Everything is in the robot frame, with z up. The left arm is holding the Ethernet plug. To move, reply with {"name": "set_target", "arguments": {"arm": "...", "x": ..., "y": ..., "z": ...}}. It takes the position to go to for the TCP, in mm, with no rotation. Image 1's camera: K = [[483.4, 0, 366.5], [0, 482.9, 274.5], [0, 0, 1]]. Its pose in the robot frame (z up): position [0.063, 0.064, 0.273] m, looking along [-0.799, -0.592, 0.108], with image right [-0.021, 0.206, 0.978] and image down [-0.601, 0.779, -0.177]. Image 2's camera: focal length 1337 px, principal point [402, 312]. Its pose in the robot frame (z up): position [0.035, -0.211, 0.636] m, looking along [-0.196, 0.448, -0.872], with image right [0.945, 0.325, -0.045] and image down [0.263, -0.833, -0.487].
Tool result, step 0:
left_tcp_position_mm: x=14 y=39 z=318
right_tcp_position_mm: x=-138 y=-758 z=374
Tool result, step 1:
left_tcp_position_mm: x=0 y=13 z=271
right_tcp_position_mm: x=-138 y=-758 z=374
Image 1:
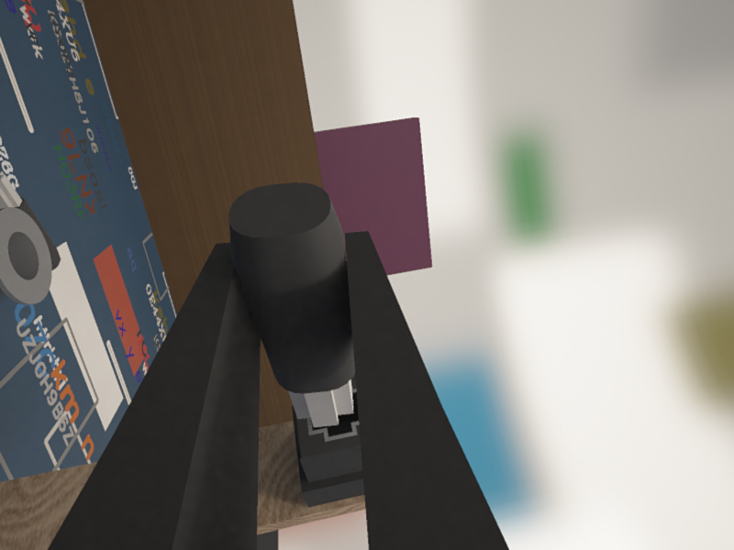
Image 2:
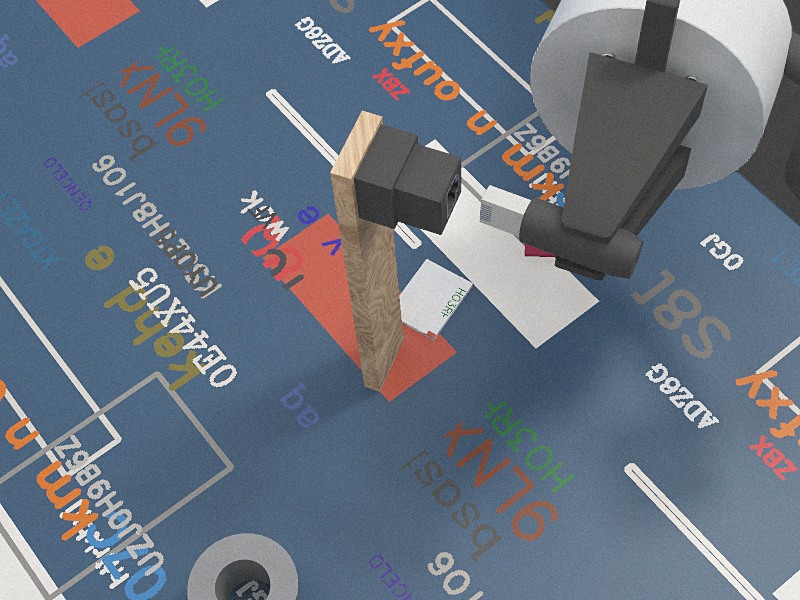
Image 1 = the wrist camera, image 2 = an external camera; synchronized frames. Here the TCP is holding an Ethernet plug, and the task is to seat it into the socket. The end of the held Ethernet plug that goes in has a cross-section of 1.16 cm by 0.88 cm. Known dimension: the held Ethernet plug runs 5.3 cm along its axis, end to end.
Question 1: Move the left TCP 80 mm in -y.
{"name": "set_target", "arguments": {"arm": "left", "x": 0, "y": -67, "z": 271}}
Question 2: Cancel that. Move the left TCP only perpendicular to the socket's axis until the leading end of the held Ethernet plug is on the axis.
{"name": "set_target", "arguments": {"arm": "left", "x": 0, "y": 11, "z": 273}}
